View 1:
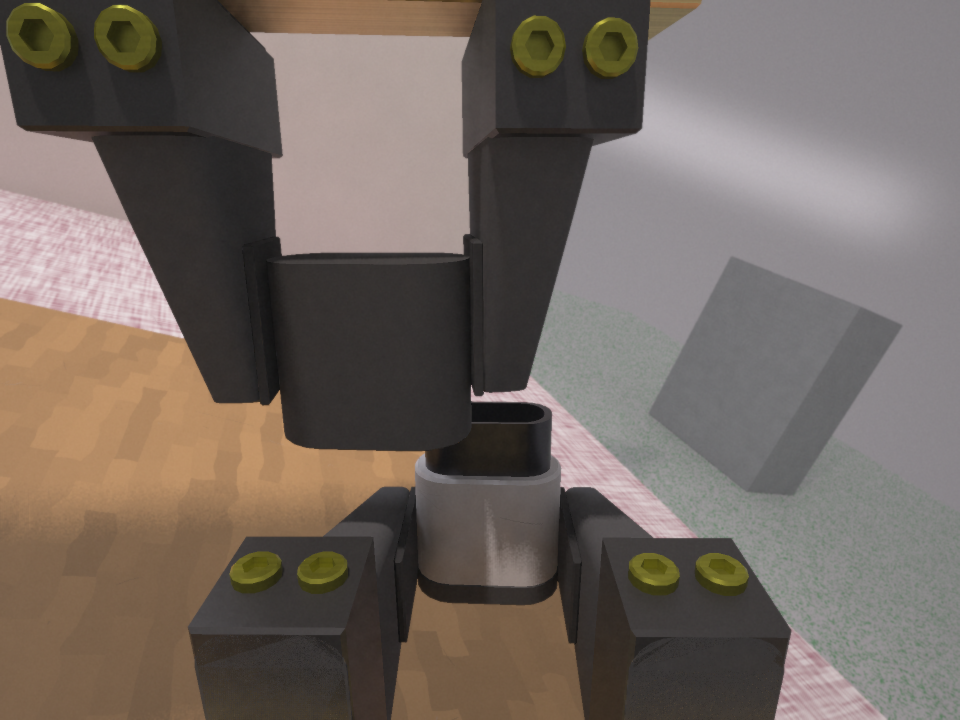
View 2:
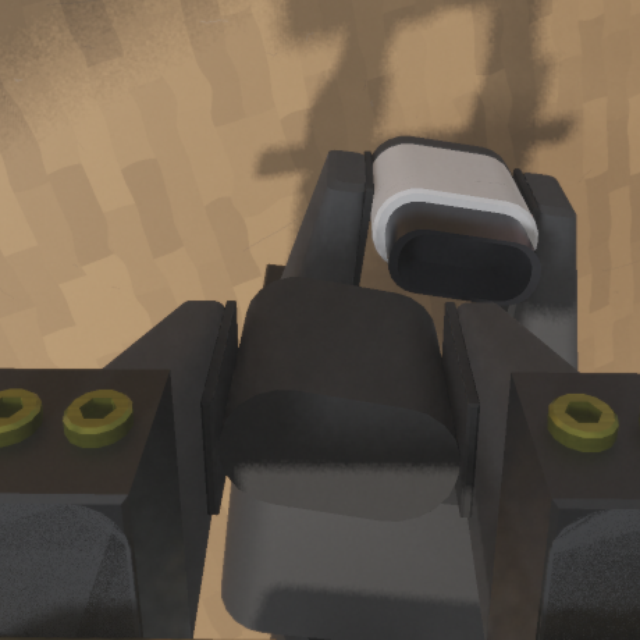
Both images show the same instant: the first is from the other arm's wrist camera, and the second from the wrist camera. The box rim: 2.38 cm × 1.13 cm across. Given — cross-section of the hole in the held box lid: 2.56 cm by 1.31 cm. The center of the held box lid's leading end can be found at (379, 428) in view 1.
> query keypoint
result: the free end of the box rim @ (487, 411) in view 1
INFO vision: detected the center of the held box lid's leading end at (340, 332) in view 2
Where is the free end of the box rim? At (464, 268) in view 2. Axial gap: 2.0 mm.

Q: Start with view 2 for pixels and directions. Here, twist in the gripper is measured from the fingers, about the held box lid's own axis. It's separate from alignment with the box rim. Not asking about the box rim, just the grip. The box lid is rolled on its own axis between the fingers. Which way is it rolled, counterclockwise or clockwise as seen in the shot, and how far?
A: Clockwise, 11°
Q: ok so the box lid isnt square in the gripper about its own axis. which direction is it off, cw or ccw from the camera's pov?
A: cw
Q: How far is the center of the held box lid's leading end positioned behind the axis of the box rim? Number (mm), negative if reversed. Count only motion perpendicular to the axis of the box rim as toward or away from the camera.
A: 7.5
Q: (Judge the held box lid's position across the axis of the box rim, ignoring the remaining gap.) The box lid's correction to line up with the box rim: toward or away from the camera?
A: Toward
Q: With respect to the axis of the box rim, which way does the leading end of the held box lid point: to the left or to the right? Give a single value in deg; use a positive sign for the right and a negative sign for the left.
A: 0
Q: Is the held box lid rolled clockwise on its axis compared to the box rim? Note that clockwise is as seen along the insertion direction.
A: Yes
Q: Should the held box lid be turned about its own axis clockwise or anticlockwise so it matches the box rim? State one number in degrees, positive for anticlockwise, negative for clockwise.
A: 2
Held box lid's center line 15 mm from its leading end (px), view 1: (374, 339)
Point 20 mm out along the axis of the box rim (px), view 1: (488, 305)
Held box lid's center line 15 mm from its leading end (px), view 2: (340, 393)
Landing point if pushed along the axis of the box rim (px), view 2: (340, 325)
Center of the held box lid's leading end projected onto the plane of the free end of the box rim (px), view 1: (379, 439)
